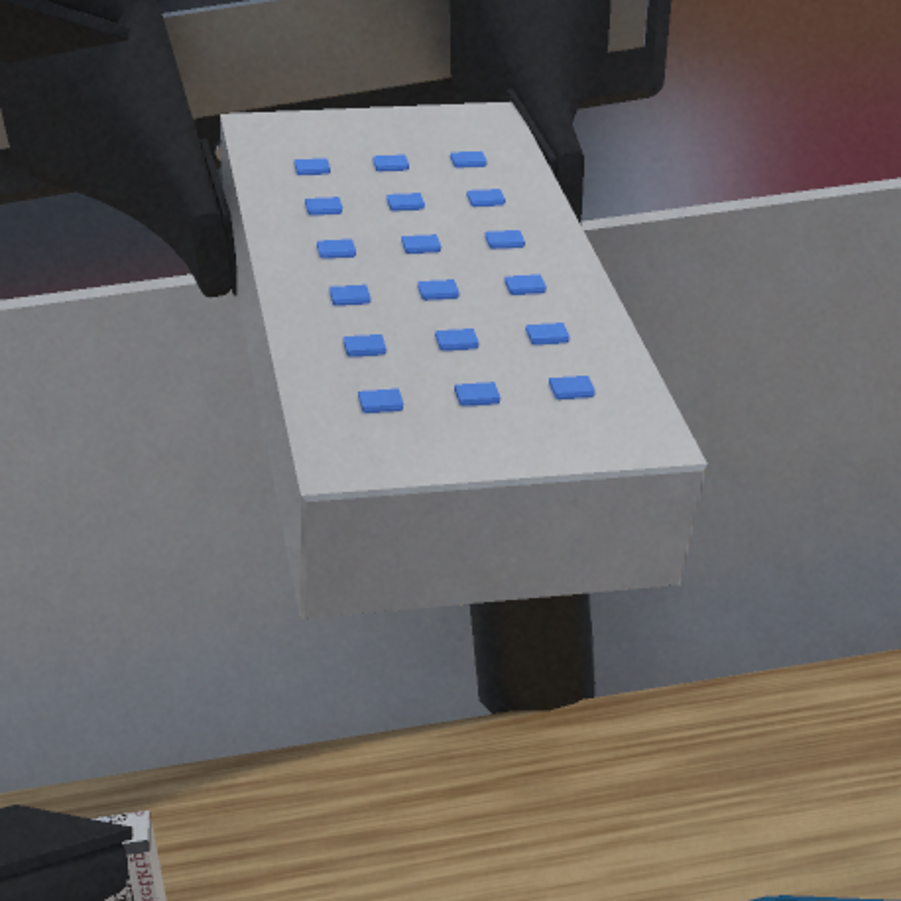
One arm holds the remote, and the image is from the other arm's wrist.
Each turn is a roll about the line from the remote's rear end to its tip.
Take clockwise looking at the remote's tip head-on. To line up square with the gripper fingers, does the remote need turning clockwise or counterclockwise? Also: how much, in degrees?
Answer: counterclockwise, 5 degrees
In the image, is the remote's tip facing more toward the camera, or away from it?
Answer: toward
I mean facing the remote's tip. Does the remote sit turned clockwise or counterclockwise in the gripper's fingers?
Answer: clockwise
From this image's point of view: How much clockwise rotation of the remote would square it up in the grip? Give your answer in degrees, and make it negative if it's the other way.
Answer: -5
